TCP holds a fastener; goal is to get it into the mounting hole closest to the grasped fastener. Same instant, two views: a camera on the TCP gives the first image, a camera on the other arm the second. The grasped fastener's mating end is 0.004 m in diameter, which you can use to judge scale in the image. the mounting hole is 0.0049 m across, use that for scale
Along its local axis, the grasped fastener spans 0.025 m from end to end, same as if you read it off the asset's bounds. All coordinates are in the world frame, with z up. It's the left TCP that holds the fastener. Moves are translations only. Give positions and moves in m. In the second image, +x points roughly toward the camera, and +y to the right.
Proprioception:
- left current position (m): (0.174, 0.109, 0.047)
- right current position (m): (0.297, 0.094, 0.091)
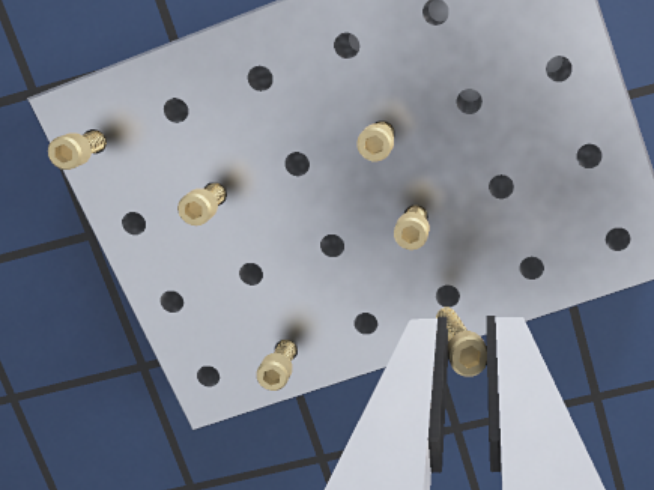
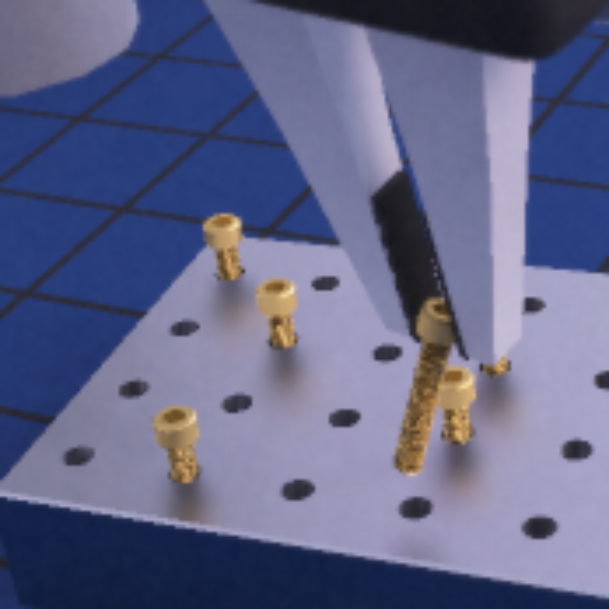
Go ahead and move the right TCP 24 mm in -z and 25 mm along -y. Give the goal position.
(0.297, 0.069, 0.067)
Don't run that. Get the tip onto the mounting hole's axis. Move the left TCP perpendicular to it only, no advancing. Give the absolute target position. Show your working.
Now at (0.174, 0.109, 0.047)
Move by (-0.001, 0.000, 0.000)
x: 0.174 - 0.001 = 0.173
y: 0.109 + 0.000 = 0.109
z: 0.047 + 0.000 = 0.047
=> (0.173, 0.109, 0.047)
